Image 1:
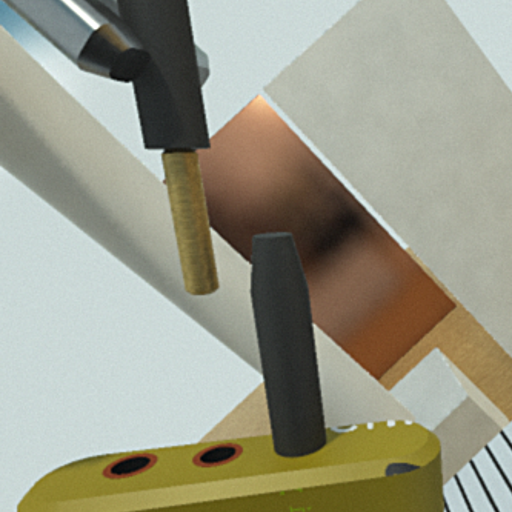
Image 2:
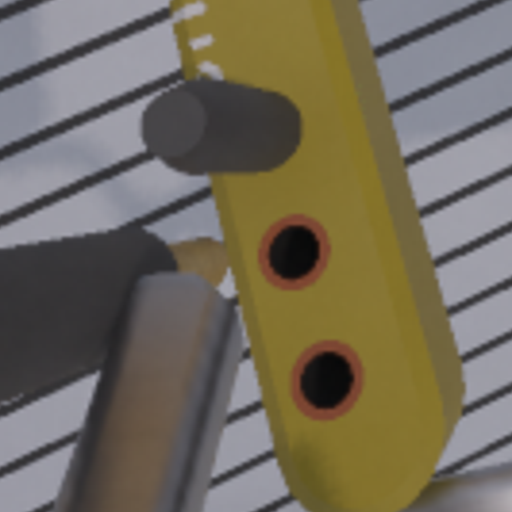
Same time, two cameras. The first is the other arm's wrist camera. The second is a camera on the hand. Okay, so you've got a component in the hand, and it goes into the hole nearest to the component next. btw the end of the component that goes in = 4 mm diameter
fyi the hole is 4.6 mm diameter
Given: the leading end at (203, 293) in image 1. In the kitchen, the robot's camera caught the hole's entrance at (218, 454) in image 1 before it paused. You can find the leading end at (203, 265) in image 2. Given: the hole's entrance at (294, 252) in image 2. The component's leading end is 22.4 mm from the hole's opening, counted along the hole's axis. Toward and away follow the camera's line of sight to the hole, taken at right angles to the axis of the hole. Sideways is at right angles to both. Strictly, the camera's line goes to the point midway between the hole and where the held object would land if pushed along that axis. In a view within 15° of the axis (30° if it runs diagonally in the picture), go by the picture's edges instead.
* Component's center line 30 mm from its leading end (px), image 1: (159, 40)
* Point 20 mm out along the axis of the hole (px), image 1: (192, 315)
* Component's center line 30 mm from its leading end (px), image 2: (47, 310)
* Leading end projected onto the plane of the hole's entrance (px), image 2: (268, 247)
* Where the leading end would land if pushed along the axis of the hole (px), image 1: (230, 446)
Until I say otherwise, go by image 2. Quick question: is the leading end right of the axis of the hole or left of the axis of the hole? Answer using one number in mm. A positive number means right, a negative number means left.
-2
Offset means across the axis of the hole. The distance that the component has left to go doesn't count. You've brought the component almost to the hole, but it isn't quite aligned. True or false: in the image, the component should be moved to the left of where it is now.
False
